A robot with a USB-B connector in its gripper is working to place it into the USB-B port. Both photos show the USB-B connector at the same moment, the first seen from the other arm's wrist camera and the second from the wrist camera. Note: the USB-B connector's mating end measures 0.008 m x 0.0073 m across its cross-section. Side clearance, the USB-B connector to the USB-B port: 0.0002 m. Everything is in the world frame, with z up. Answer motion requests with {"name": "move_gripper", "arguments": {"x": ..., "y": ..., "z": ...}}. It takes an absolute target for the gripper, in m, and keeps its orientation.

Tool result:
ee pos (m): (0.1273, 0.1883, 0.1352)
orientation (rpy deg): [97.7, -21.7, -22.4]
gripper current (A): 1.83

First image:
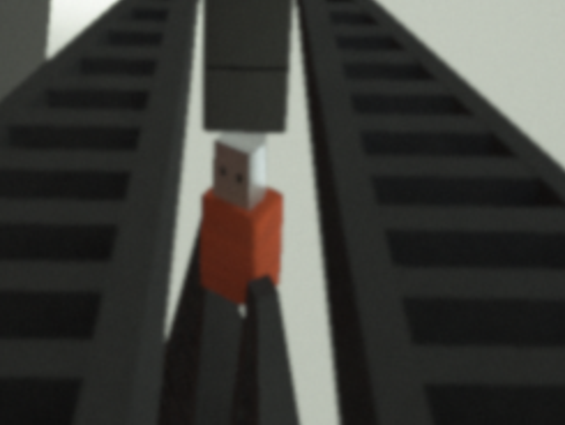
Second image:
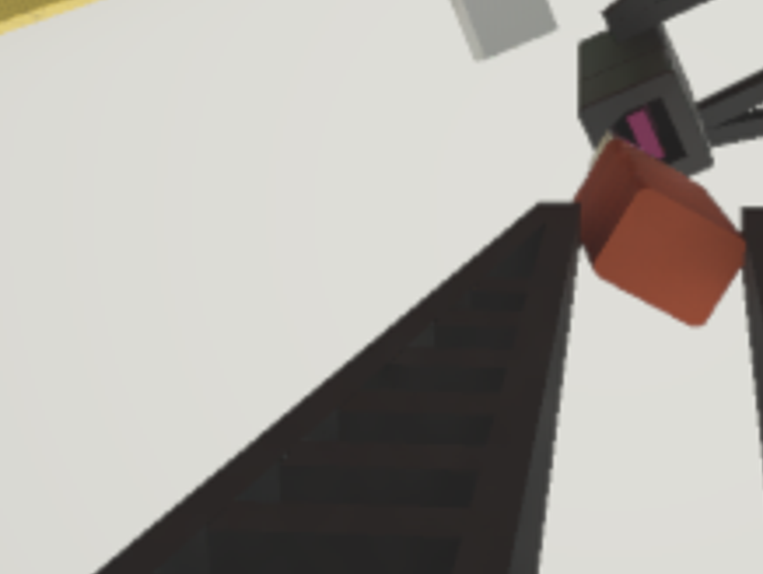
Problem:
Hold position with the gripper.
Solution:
{"name": "move_gripper", "arguments": {"x": 0.1273, "y": 0.1883, "z": 0.1352}}
